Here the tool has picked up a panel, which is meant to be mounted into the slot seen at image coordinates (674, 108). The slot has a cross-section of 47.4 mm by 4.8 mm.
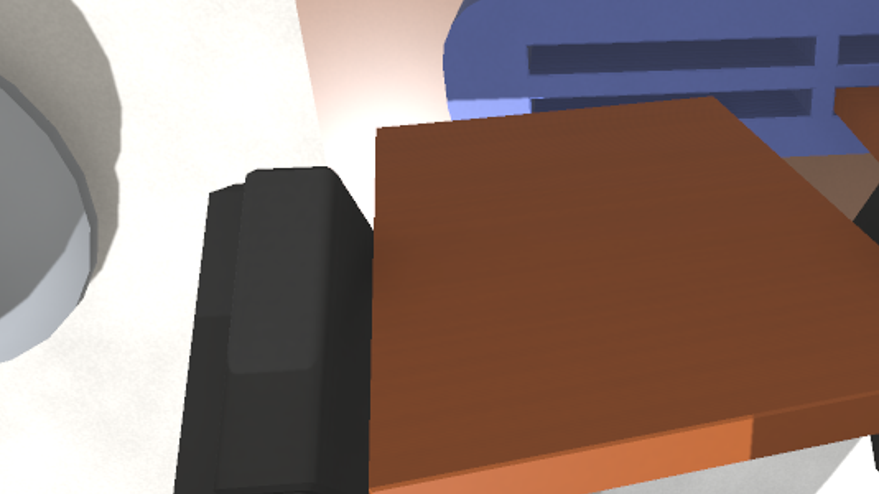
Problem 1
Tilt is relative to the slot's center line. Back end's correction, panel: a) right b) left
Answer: b
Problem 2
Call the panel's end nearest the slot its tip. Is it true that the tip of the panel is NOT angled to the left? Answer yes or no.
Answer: no
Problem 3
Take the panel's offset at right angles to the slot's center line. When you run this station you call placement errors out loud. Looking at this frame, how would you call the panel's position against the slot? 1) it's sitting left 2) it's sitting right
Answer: 1
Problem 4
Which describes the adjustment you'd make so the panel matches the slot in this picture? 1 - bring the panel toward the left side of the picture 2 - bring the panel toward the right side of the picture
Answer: 2
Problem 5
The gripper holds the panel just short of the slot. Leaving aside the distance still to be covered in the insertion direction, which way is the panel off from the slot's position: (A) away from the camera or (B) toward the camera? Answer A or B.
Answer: B
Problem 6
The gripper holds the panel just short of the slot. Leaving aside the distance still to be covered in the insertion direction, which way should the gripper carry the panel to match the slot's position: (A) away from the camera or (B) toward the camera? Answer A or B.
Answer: A
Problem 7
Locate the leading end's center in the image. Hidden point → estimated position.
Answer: x=553, y=124
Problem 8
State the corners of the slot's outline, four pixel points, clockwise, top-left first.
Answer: x=530, y=99, x=813, y=89, x=811, y=116, x=533, y=127
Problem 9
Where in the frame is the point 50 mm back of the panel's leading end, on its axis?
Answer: x=647, y=305
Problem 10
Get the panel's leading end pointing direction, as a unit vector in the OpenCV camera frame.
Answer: [-0.28, -0.43, 0.86]
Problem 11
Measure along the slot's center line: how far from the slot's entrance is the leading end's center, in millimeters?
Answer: 23 mm
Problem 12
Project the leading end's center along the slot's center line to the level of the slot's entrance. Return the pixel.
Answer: x=554, y=77
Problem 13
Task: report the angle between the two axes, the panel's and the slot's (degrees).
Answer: 10°
